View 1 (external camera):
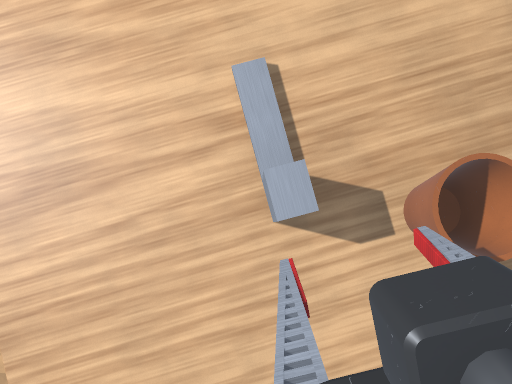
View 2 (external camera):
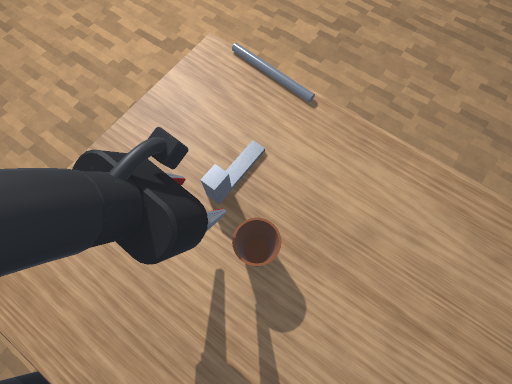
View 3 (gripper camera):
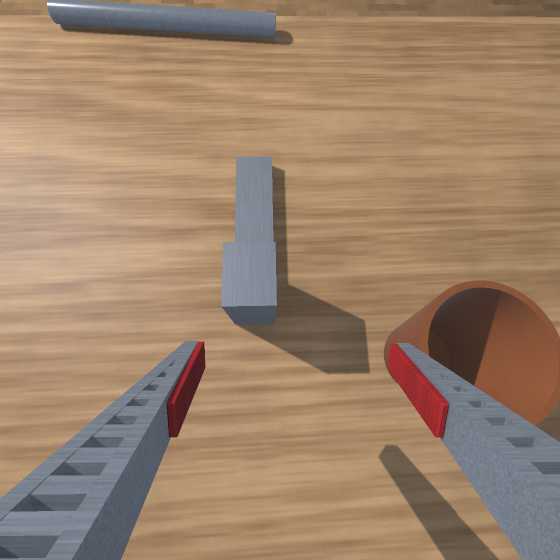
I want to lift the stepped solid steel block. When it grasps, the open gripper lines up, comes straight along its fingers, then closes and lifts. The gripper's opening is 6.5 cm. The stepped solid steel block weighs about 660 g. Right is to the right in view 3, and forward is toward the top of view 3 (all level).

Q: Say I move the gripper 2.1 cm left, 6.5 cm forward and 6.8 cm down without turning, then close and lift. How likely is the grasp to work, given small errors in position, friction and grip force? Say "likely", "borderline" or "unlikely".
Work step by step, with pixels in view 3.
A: Open fingertips: [198, 249] and [304, 251]
Their height above the table: 3.3 cm
Way in: clear.
The fingers overlap it by 3.9 cm from their tips.
Width at the pads: 2.6 cm
Once gripped, the pads press on it head-on.
Weight: about 660 g
Center of mass: [253, 261]
The pads can hold that.
Answer: likely

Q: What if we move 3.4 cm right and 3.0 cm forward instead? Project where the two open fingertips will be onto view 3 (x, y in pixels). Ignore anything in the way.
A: [299, 274] and [467, 277]

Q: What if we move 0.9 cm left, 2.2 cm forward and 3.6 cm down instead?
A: [203, 311] and [338, 313]

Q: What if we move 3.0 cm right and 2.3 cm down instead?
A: [286, 356] and [438, 358]

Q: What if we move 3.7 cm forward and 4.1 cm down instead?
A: [226, 283] and [352, 285]
